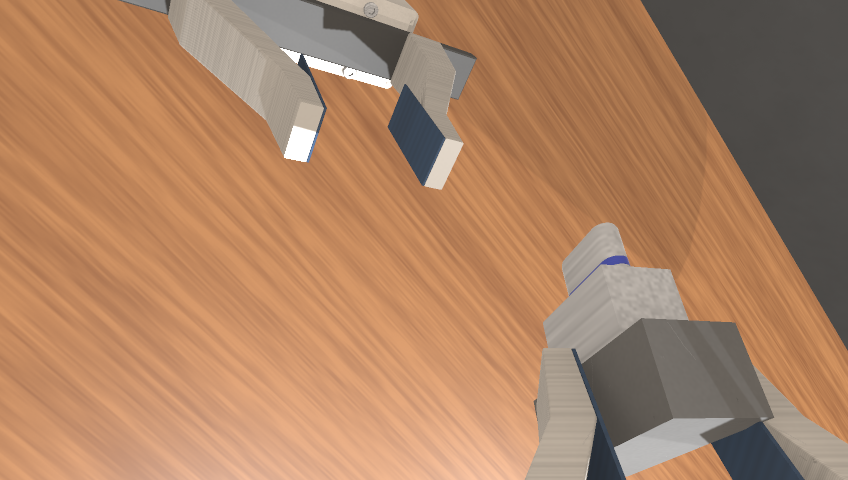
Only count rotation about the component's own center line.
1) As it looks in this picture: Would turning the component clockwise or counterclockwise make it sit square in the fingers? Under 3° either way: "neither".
Counterclockwise
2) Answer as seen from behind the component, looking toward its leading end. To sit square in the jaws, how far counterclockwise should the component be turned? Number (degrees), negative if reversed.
16
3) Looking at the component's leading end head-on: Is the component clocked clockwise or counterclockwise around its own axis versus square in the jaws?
Counterclockwise
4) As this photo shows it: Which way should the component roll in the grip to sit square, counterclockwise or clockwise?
Counterclockwise
